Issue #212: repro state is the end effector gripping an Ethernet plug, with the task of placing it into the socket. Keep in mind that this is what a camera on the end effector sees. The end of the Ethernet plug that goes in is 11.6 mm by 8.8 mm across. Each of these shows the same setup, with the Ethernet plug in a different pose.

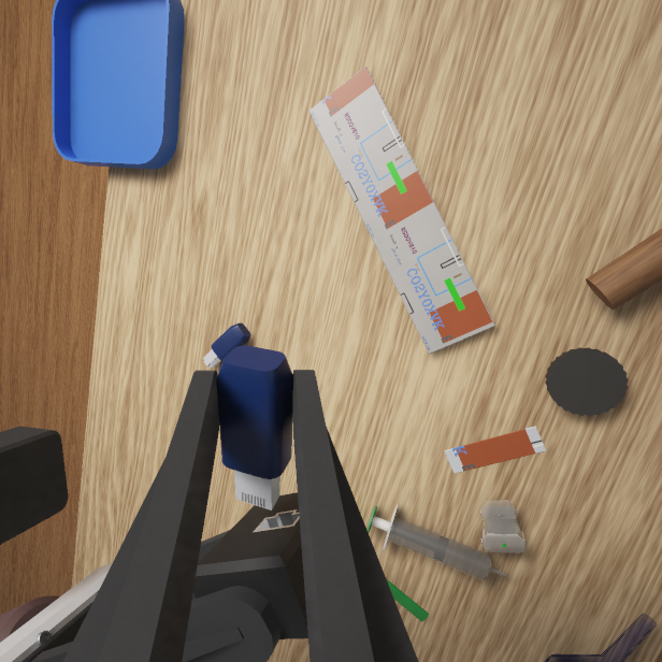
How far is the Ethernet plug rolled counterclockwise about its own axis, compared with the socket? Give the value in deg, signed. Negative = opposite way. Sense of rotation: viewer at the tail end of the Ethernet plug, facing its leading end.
-2
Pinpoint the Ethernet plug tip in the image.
(258, 497)
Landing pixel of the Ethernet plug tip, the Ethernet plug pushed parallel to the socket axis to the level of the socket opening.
(266, 522)
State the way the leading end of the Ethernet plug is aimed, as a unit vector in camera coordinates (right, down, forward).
[0.00, 0.88, 0.48]

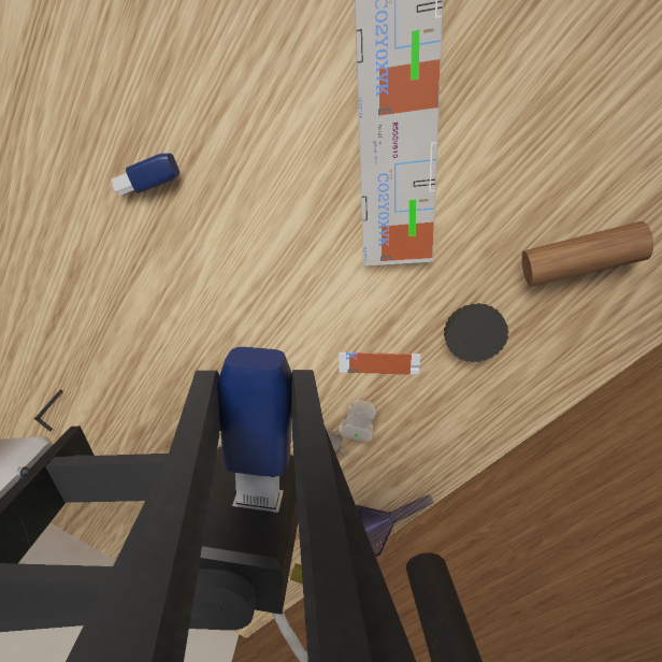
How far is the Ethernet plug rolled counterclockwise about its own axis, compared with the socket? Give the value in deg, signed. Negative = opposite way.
0
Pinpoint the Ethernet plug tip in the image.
(258, 497)
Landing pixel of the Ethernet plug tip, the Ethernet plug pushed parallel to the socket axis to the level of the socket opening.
(258, 498)
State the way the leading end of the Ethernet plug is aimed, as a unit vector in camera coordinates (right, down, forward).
[0.00, 0.88, 0.48]

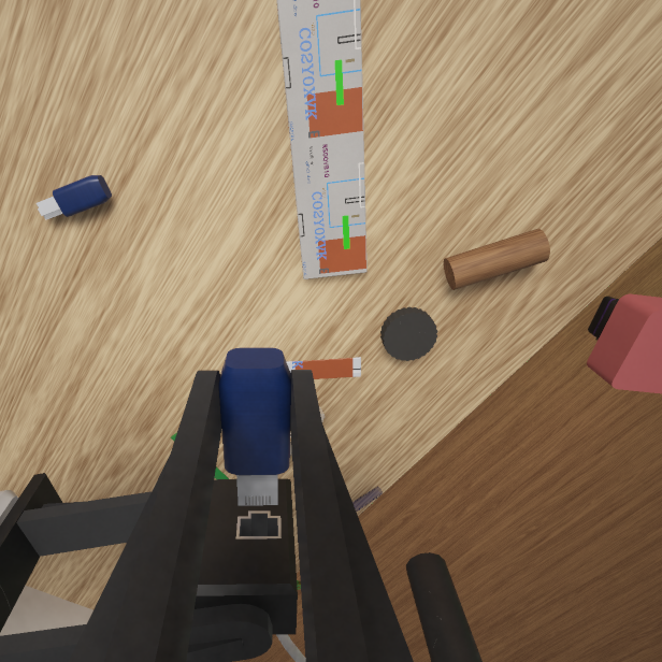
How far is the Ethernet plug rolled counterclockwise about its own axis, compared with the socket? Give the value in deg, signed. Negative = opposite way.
0
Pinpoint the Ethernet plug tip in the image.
(258, 497)
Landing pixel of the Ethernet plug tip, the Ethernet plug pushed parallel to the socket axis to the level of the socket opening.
(258, 527)
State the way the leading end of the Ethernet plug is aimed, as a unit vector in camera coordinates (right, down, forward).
[0.00, 0.88, 0.48]

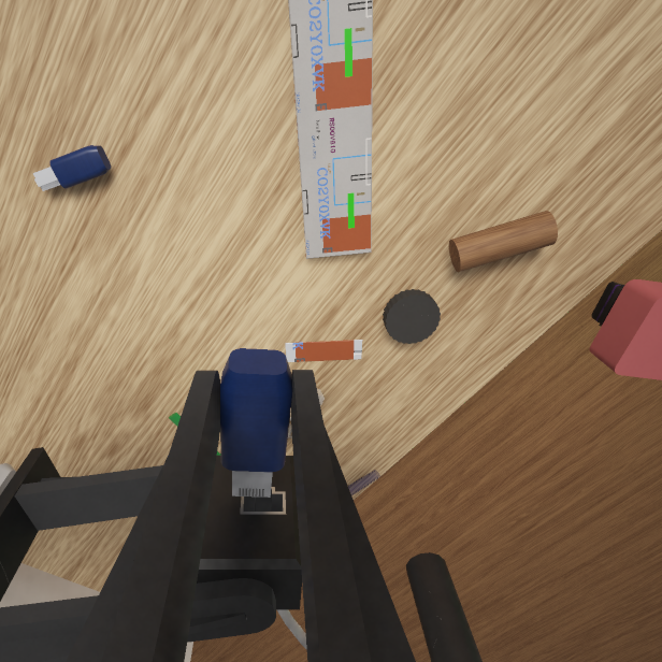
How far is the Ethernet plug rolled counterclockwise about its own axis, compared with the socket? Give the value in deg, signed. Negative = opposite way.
0
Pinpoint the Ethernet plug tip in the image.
(251, 488)
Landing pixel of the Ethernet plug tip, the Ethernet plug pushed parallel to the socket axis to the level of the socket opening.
(251, 497)
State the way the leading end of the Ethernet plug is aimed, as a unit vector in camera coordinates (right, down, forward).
[-0.07, 0.82, 0.56]

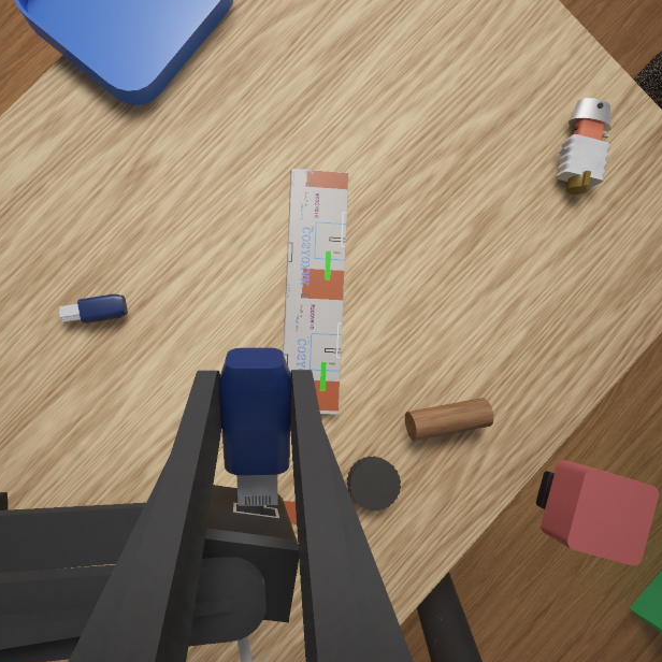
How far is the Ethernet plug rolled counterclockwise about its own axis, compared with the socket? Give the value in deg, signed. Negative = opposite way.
-2
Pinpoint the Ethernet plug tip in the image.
(258, 497)
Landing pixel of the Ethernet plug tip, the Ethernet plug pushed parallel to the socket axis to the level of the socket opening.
(255, 512)
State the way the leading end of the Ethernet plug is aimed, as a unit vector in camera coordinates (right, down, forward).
[0.00, 0.88, 0.48]

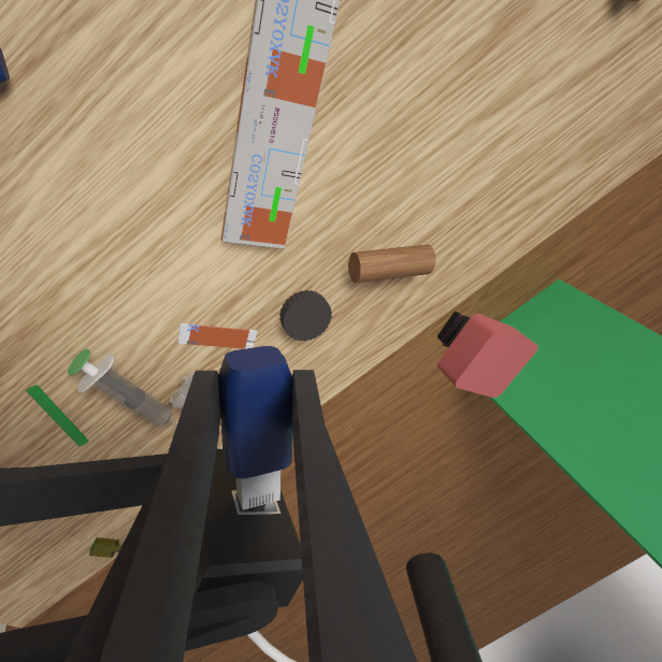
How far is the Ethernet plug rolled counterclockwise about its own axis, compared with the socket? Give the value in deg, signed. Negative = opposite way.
2
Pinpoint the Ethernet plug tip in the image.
(258, 497)
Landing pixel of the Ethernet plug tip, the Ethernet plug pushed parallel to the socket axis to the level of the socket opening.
(256, 502)
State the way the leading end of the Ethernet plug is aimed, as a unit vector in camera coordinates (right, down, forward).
[0.00, 0.88, 0.48]

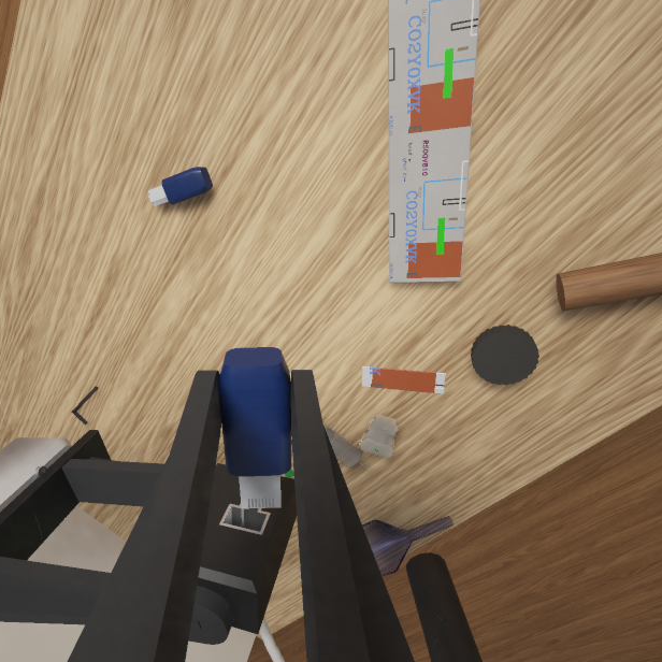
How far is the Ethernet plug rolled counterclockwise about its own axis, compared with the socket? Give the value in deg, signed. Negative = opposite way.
17
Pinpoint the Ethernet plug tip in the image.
(261, 500)
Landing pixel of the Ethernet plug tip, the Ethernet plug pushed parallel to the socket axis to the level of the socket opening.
(262, 523)
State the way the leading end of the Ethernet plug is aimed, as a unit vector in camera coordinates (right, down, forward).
[0.03, 0.90, 0.44]

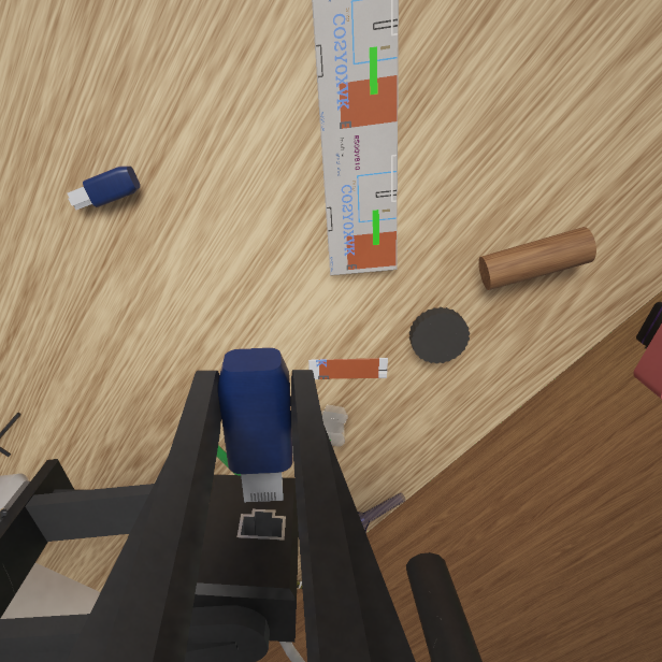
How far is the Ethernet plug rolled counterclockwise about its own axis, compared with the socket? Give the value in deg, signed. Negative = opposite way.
5
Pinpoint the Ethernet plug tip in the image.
(263, 493)
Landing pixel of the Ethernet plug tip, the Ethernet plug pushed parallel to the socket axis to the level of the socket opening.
(264, 510)
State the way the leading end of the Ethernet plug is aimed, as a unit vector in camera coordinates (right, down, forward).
[0.04, 0.85, 0.52]
